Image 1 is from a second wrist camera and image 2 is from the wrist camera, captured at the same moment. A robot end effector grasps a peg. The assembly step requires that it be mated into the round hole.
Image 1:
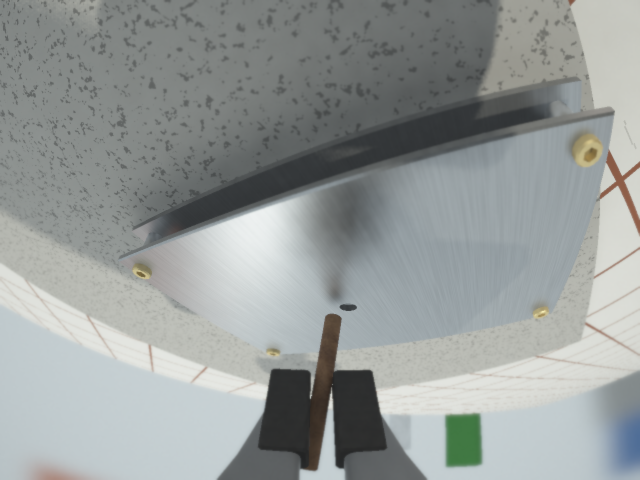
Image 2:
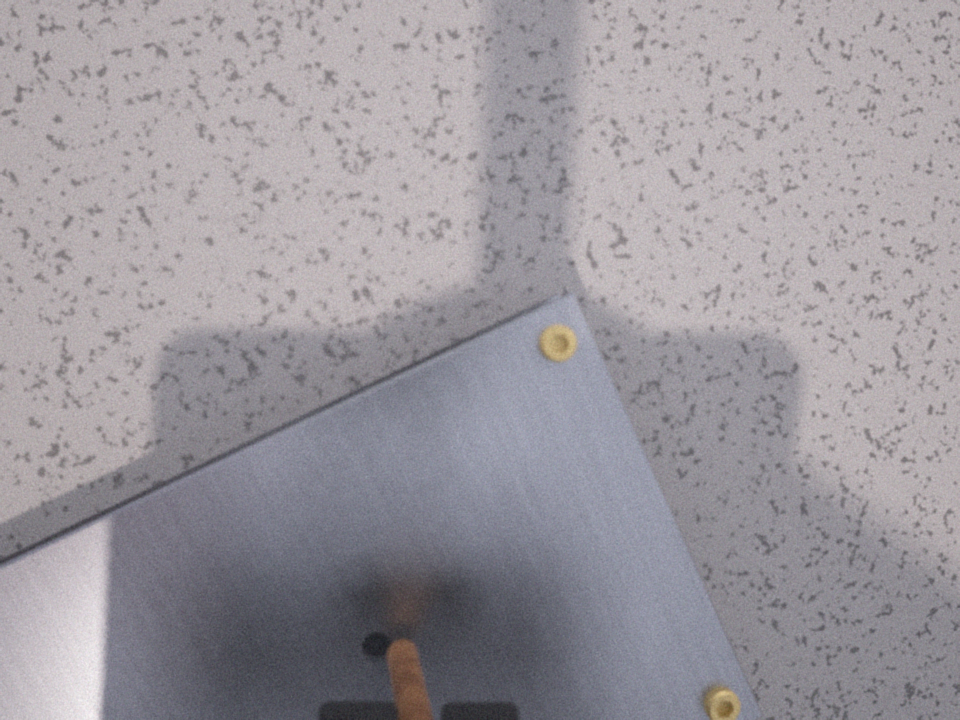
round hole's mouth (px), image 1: x=348, y=307
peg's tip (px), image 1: x=333, y=316
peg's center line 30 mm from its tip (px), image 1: x=313, y=439
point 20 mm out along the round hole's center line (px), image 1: x=345, y=386
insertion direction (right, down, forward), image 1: [0.07, -0.79, 0.61]
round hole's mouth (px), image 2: x=376, y=647
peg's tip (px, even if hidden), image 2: x=401, y=652
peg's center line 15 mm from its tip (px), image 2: x=414, y=717
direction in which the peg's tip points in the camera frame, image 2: [-0.21, -0.10, 0.97]
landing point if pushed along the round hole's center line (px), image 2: x=401, y=643
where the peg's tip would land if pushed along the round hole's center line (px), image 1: x=334, y=307
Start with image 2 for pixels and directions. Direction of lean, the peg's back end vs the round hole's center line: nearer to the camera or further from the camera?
further
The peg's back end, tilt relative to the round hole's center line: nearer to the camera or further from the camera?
further
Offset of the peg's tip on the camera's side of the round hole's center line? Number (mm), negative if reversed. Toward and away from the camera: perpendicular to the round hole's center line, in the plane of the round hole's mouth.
0.4
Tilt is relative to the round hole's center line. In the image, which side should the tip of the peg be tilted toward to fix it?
Right
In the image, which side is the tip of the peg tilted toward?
Left
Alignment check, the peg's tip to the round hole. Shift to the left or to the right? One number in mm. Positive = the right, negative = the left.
-3.5
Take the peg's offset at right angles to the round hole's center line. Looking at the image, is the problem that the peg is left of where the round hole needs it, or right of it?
It's right of it.
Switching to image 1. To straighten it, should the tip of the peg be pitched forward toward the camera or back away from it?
The tip should be pitched forward toward the camera.
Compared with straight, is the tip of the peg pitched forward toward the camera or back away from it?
The tip is pitched back away from the camera.
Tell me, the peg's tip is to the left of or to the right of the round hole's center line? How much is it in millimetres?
left, 3.5 mm
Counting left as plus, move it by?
-3.5 mm
